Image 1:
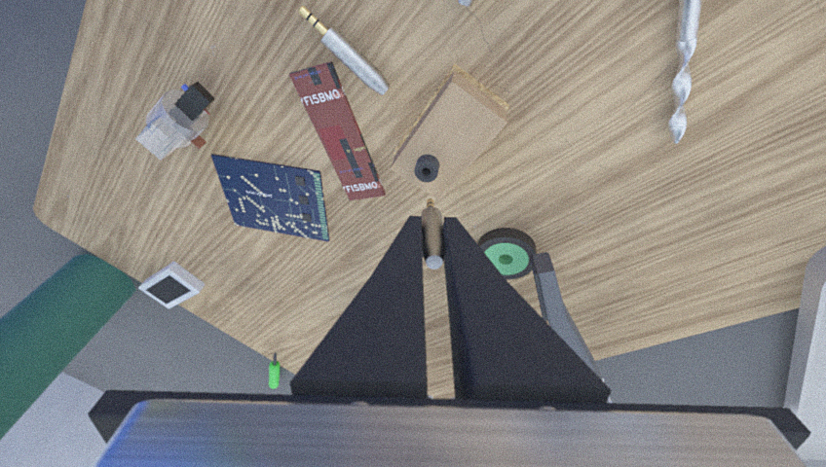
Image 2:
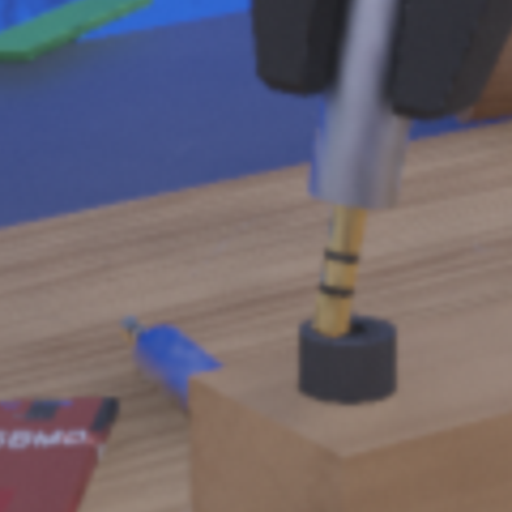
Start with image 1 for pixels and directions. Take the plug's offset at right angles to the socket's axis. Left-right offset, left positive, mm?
-4.7 mm
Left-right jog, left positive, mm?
4.7 mm
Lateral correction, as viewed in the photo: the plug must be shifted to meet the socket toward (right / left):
Left
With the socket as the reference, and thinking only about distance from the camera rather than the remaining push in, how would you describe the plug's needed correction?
Closer to the camera
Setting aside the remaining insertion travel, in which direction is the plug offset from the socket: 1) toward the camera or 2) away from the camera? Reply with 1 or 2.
2
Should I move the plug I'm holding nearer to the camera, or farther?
I should move it nearer.
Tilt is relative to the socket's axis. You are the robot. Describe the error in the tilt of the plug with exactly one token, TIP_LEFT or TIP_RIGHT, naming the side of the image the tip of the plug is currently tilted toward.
TIP_LEFT
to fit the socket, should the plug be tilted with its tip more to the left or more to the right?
right
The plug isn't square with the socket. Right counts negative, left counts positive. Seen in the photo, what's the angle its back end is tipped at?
-7°
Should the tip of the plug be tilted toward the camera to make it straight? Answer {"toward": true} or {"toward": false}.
{"toward": true}
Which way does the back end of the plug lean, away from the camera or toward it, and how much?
Toward the camera, 7 degrees.
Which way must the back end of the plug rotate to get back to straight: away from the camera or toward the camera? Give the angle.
Away from the camera, 7°
